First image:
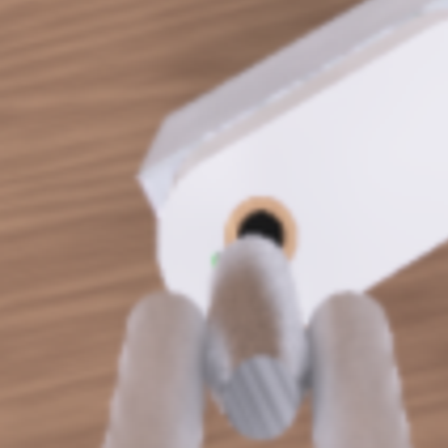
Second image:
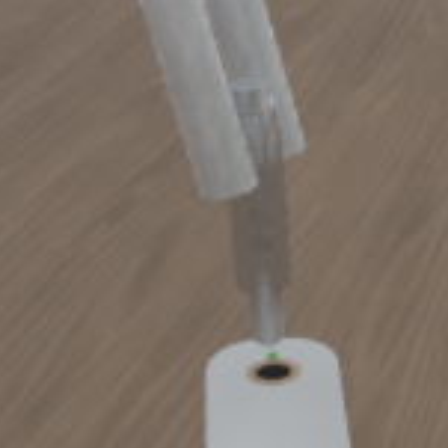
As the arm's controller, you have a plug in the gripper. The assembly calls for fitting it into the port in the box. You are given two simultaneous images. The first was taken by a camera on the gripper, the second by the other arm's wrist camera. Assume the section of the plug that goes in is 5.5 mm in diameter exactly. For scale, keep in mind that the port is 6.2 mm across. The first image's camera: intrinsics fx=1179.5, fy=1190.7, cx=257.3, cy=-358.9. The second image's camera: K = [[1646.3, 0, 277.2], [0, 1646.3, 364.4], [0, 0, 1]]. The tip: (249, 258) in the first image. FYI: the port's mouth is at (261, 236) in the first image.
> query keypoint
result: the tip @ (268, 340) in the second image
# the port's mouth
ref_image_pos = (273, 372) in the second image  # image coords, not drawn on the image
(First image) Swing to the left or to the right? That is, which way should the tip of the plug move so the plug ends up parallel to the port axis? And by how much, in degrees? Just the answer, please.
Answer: 1 degree right

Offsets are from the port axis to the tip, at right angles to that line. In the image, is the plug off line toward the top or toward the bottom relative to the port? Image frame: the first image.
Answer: Toward the bottom

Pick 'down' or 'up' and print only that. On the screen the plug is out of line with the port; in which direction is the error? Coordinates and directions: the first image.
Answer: down

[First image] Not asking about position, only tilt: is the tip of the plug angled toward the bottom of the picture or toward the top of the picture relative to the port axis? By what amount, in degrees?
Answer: 0 degrees

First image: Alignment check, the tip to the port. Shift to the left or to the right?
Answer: Right
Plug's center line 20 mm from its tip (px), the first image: (253, 307)
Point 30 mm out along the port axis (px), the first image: (264, 306)
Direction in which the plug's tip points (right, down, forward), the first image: [-0.03, 0.25, 0.97]
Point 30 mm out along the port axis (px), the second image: (262, 208)
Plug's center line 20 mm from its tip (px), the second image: (259, 232)
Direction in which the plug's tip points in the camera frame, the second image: [0.07, 0.88, 0.48]
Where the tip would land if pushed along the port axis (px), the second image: (270, 367)
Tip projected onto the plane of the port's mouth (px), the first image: (249, 248)
